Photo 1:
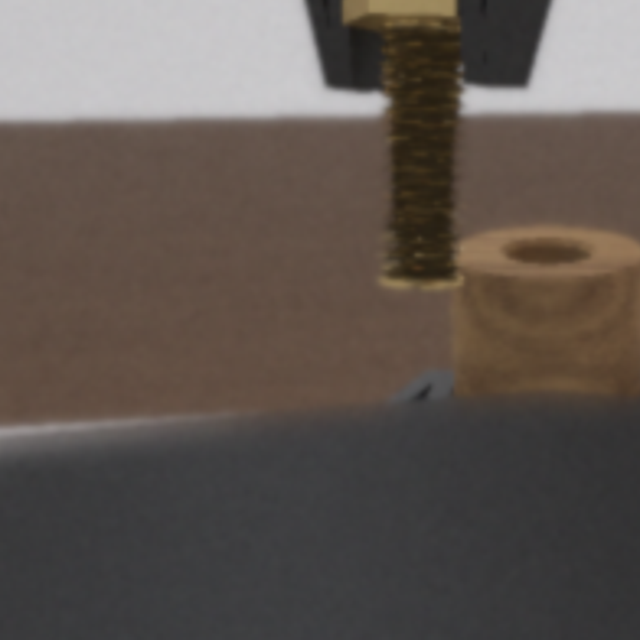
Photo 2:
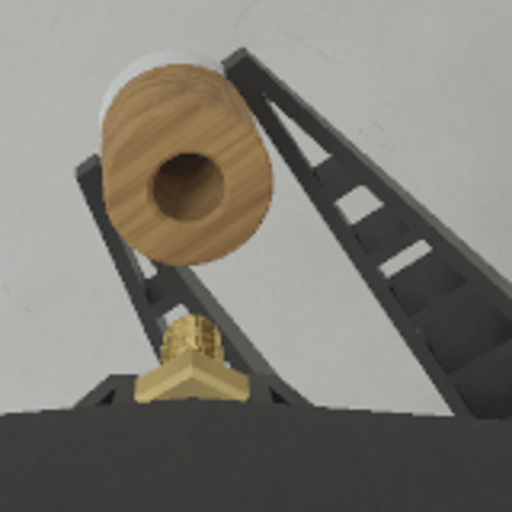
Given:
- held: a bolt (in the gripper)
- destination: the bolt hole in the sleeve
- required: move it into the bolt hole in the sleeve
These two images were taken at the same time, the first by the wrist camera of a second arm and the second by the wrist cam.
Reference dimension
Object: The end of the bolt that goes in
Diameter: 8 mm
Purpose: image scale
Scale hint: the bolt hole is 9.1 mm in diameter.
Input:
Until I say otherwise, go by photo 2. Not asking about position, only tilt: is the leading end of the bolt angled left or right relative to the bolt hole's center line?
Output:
Right
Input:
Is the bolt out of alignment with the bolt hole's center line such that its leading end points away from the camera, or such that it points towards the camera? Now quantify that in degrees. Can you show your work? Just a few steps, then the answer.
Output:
Leading end at [192, 341]
10 mm back along its center line: [192, 368]
If it were straight, that would be at [200, 382]
The difference has a component of 14.5 px towards the camera
At about 6.68 px/mm, that's 14.5 / 6.68 = 2.2 mm
Its tail end leans asin(2.2 / 10) = 13° that way, so its leading end points away from the camera
Answer: Away, 13°
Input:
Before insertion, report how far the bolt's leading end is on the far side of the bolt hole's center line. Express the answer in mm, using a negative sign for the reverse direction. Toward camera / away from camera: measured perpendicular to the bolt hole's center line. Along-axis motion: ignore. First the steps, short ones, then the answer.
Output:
Photo 2: leading end at [192, 341], bolt hole at [189, 190]
Photo 1: leading end at [421, 284], bolt hole at [548, 250]
Let g be the gap along the axis, d the offset away from photo 2's camera, and s the offset to the right in photo 2
s ≈ -3.6 mm
In photo 2 it looks 19.3 mm out along the axis: 0.4 g + 0.92 d + 0.03 s = 19.3
In photo 1 it looks -3.1 mm out along the axis: 0.96 g - 0.25 d - 0.11 s = -3.1
Solving: g = 1.7 mm, d = 20.4 mm
Answer: 20.4
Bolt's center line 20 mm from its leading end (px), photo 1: [424, 57]
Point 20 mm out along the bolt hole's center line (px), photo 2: [206, 263]
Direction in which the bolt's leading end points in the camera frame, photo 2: [0.03, -0.39, 0.92]
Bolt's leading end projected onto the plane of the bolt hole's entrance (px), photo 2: [191, 335]
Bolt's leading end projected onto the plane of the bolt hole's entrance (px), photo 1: [421, 301]
